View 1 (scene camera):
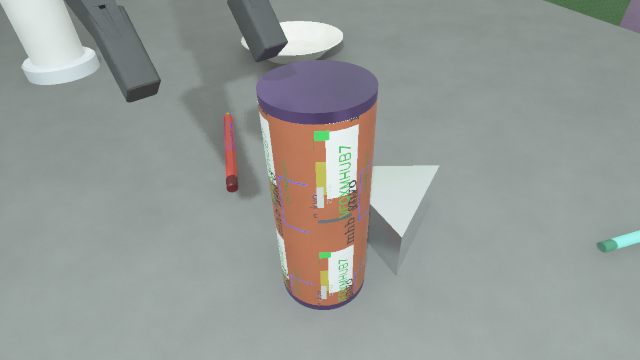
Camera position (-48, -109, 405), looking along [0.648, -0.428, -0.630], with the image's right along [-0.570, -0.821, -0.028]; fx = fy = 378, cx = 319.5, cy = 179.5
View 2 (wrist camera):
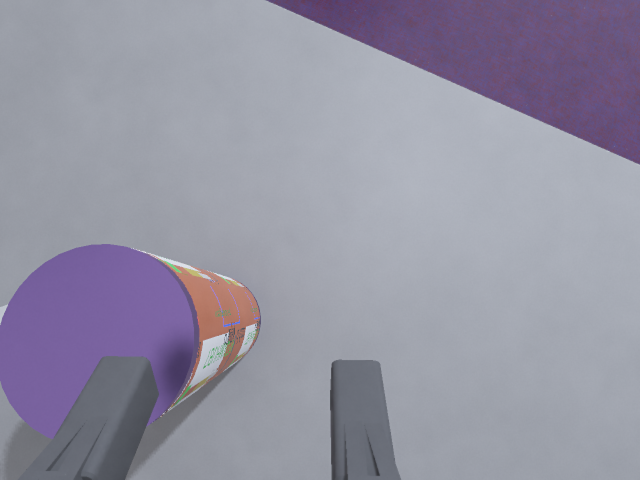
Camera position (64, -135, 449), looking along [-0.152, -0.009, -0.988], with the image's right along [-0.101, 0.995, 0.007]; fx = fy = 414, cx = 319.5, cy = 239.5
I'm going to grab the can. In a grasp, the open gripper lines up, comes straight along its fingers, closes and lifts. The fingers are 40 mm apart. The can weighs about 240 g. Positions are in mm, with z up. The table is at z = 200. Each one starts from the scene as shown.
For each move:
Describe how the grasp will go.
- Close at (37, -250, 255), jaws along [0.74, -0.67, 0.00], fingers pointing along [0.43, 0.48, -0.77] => The fingers miss it, and close on air.
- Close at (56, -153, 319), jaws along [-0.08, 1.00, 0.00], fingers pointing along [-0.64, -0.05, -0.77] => A finger hits the can on the way in.
